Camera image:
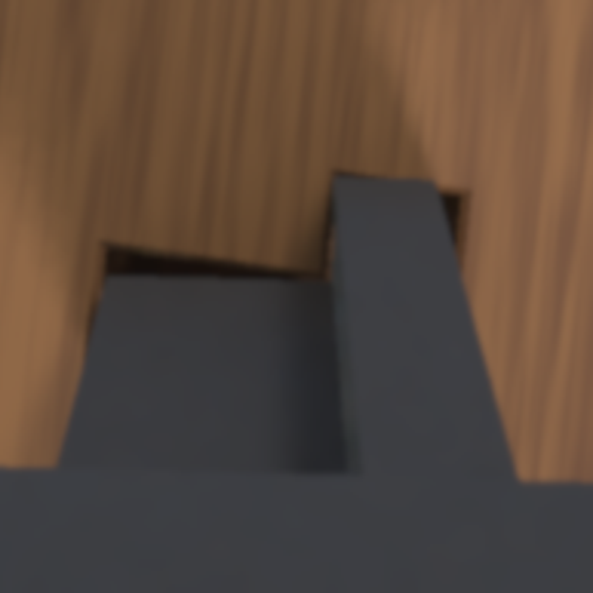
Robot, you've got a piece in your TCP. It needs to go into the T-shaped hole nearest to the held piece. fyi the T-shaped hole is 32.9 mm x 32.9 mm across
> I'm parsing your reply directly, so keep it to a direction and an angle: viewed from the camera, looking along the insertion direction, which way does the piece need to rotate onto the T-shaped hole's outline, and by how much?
clockwise 6°

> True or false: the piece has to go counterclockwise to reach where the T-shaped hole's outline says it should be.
False.

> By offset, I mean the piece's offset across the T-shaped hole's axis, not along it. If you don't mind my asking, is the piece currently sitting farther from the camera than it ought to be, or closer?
closer

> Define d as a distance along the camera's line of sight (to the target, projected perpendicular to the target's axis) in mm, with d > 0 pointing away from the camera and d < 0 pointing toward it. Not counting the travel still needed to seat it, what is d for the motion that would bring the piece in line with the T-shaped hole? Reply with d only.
0.9

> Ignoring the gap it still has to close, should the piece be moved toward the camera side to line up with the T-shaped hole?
No

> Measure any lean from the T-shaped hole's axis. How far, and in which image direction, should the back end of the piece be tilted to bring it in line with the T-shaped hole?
3° to the left

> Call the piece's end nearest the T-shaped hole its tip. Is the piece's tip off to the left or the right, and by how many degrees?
The left, 3°
